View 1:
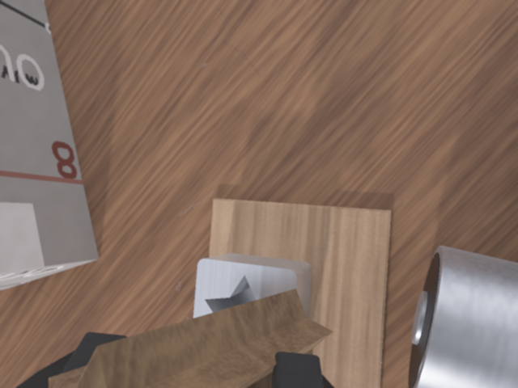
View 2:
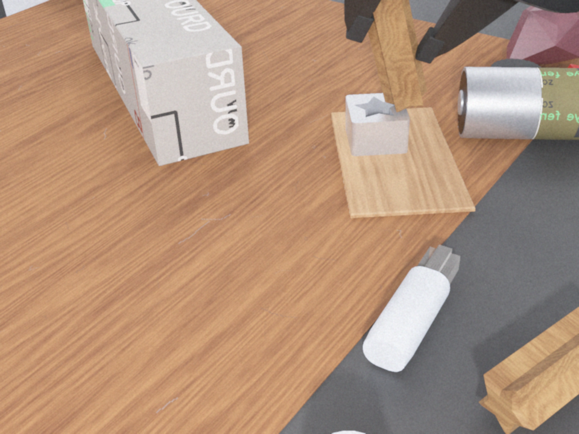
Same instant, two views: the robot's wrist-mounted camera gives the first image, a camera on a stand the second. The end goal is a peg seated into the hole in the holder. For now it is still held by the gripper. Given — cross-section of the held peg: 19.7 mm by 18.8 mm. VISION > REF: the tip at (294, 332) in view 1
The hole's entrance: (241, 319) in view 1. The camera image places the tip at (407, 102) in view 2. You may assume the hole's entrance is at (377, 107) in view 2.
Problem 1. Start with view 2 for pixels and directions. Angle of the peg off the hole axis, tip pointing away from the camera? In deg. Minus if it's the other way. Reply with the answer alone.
4
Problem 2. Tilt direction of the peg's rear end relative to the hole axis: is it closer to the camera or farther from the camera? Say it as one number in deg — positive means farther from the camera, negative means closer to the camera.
-4
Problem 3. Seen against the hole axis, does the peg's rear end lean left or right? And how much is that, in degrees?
Left, 14°
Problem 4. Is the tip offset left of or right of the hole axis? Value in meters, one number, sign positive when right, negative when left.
0.0137
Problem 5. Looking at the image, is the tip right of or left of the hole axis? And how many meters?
Right, 0.0137 m
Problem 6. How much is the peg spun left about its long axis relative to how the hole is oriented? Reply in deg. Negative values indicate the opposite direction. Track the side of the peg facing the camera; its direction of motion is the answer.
2
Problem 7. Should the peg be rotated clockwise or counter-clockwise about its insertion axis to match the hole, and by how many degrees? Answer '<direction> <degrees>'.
counter-clockwise 2
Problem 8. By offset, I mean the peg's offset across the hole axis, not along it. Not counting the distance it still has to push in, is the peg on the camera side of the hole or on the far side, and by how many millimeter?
On the far side, 2.2 mm.
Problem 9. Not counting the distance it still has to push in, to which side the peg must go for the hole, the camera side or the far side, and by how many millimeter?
To the camera side, 2.2 mm.
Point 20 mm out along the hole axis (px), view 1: (204, 343)
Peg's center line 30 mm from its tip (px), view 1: (207, 374)
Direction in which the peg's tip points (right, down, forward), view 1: [0.56, 0.06, 0.83]
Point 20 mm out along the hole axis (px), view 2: (378, 67)
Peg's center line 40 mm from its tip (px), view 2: (389, 22)
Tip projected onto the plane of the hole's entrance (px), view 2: (407, 106)
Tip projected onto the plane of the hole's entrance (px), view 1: (296, 330)
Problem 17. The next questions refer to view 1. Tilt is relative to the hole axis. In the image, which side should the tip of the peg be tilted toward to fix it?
Left
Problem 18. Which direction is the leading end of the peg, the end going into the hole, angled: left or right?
right
